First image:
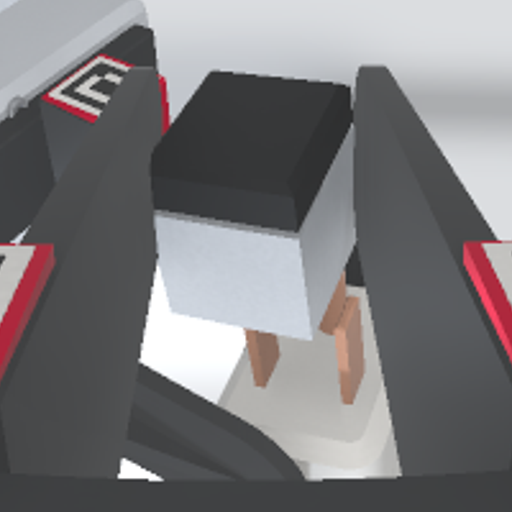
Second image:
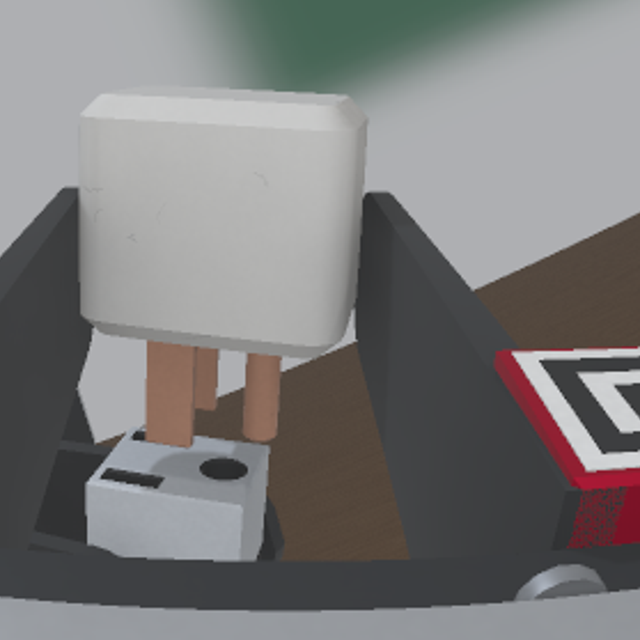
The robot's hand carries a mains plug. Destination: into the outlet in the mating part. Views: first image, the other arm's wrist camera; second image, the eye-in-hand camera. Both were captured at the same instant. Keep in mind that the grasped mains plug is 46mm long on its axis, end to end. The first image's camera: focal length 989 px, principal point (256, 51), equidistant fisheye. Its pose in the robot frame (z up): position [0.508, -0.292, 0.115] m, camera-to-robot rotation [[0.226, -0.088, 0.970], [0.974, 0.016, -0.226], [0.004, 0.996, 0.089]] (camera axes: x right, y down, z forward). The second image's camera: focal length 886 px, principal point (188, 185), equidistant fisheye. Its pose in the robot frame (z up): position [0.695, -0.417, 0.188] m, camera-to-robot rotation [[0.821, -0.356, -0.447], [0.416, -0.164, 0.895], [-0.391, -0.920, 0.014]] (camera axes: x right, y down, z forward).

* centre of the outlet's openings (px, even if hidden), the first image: (270, 271)
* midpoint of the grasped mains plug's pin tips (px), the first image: (312, 276)
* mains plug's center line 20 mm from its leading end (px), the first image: (323, 372)
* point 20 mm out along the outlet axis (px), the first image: (286, 370)
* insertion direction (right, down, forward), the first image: [-0.12, -0.85, -0.51]
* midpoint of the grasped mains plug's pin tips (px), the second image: (217, 430)
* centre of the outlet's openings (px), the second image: (182, 462)
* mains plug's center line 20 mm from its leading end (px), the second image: (223, 294)
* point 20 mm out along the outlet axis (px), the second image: (186, 327)
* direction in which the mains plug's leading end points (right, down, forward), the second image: [-0.03, 0.98, 0.17]
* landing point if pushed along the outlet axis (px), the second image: (216, 454)
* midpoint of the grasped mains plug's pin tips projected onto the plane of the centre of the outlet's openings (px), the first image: (309, 255)

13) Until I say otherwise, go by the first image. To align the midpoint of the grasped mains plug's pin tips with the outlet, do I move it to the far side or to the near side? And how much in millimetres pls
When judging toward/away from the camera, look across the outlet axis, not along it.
2 mm to the near side

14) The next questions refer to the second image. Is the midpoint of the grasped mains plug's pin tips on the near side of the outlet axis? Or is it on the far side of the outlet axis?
far side

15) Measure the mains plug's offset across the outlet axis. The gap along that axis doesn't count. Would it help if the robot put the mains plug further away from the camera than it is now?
No
